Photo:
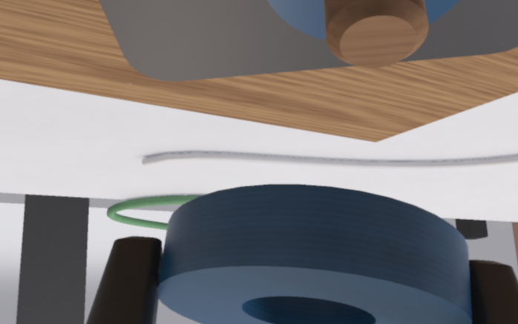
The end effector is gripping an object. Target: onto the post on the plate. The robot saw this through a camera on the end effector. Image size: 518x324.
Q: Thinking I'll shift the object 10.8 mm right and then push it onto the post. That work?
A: Not yet. Tilt the object's rear end 6 degrees right and 6 degrees closer to the camera, pivoting on its leading end. Then make that move, and slide it straight on.
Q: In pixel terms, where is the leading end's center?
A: [312, 244]
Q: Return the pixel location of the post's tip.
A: [377, 42]
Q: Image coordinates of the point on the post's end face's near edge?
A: [377, 15]
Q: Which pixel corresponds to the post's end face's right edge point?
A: [416, 38]
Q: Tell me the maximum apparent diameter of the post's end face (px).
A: 77
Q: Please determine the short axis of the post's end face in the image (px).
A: 51
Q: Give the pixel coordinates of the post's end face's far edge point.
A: [377, 67]
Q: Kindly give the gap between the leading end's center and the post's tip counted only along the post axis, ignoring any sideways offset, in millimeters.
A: 32.8
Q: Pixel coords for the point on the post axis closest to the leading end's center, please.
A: [402, 239]
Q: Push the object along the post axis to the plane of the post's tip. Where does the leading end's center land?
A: [305, 50]
